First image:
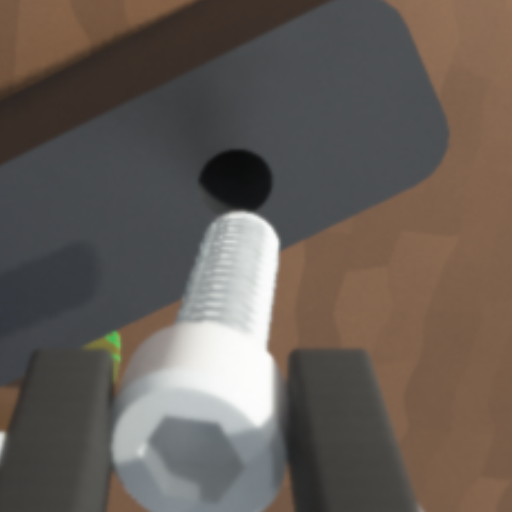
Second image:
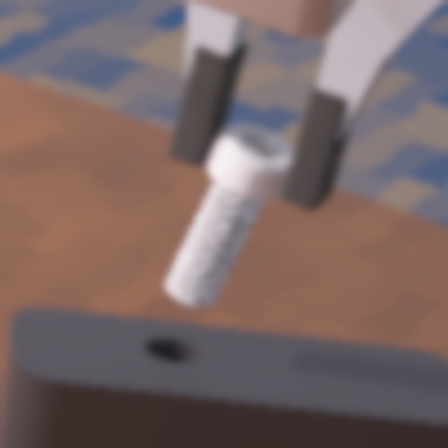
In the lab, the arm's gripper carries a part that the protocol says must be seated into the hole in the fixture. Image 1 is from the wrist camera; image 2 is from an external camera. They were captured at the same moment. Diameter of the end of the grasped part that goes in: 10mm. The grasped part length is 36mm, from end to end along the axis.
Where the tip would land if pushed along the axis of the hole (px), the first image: (229, 200)

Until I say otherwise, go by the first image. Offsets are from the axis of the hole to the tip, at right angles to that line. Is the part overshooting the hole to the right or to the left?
left

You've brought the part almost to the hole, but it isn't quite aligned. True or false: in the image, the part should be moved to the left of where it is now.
False
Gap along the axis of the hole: 12 mm
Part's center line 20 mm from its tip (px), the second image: (230, 210)
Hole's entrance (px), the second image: (172, 350)

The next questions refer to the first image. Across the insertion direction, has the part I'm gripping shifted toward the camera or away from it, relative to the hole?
It has shifted away from the camera.

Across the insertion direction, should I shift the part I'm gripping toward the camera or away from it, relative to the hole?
I should shift it toward the camera.
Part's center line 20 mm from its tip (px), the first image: (218, 342)
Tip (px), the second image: (190, 292)

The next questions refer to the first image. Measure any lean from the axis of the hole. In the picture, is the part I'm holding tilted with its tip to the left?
No

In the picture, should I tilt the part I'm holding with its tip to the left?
Yes
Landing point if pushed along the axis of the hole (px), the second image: (181, 346)

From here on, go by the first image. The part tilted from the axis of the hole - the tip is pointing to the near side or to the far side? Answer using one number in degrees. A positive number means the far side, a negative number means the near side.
7

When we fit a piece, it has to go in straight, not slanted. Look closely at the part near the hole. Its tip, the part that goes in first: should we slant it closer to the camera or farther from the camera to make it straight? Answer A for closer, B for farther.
A
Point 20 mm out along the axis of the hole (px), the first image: (258, 264)
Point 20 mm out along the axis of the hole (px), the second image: (188, 257)
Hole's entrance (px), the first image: (235, 183)
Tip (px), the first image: (241, 245)

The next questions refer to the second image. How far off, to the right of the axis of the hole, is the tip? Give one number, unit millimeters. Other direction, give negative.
2

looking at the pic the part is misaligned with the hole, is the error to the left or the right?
to the right
